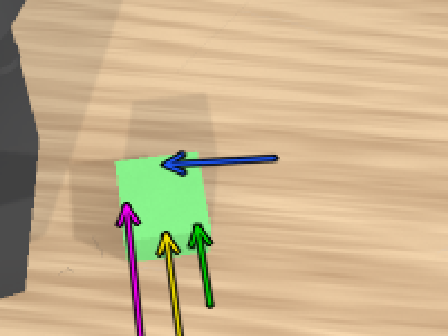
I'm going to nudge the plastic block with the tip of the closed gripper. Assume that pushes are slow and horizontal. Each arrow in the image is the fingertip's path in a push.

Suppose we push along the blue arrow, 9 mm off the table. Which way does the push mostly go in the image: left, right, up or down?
left

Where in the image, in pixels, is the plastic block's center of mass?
(162, 206)

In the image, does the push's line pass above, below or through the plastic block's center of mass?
Above it

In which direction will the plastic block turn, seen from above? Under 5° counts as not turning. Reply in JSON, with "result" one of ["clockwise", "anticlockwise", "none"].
{"result": "anticlockwise"}
